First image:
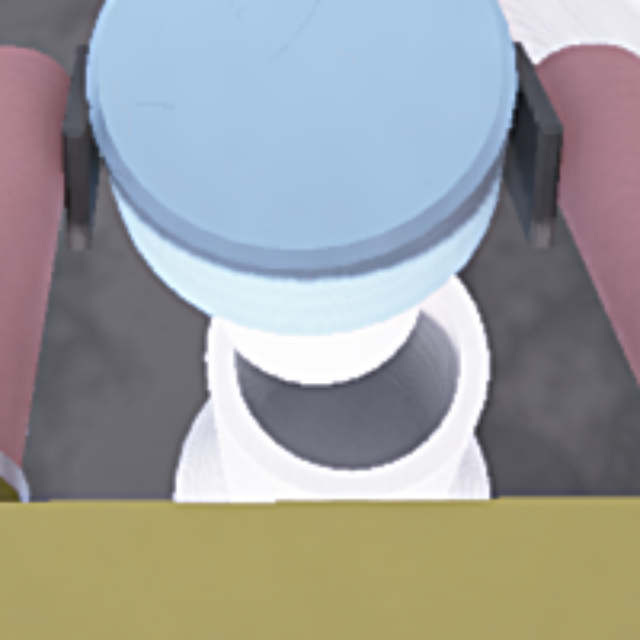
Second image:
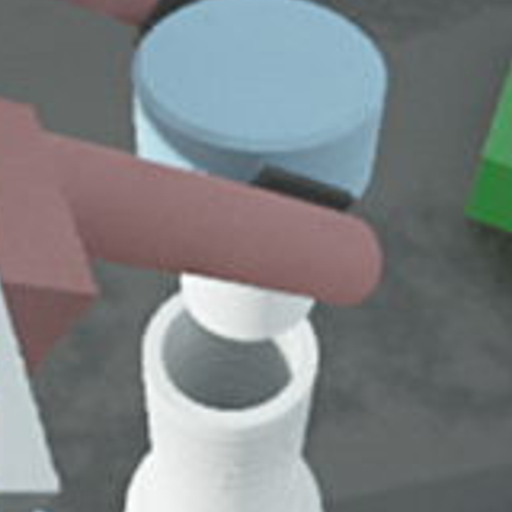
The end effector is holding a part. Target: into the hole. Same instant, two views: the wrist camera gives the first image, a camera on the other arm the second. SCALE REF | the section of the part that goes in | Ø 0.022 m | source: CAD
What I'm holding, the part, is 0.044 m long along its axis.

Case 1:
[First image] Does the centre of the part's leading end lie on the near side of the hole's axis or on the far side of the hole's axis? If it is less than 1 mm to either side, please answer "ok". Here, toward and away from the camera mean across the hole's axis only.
Far side
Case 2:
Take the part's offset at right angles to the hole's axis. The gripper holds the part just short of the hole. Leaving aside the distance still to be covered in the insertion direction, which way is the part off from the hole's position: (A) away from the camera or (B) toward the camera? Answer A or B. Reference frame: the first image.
A
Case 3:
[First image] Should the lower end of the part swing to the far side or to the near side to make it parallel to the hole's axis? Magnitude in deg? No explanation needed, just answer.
Far side, 1 degree
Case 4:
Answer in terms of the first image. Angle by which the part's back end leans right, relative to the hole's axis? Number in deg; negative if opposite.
-3
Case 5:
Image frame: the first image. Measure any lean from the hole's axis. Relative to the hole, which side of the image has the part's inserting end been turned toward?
Right
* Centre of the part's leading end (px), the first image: (316, 277)
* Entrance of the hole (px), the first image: (346, 355)
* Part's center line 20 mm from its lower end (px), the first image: (309, 193)
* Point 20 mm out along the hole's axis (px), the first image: (353, 289)
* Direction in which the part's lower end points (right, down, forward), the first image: [0.10, 0.52, 0.85]
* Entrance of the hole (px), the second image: (230, 350)
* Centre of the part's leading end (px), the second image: (249, 286)
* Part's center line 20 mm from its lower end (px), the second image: (253, 195)
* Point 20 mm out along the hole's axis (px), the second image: (232, 275)
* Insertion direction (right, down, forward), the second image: [0.06, 0.48, 0.88]
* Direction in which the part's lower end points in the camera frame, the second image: [0.05, 0.52, 0.85]
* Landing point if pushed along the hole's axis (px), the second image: (247, 328)
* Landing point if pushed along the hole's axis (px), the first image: (314, 316)
